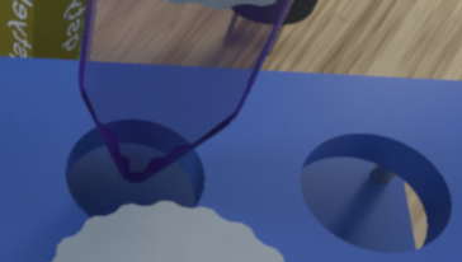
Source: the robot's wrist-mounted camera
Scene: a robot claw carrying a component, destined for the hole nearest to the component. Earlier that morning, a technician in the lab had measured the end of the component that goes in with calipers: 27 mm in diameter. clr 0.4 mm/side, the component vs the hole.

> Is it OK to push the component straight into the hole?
Yes. It's lined up and straight, so slide it straight in.
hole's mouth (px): [134, 173]
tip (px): [135, 169]
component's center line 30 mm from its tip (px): [169, 51]
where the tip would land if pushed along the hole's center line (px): [134, 173]
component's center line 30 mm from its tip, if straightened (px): [169, 50]
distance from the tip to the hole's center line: 0.1 mm
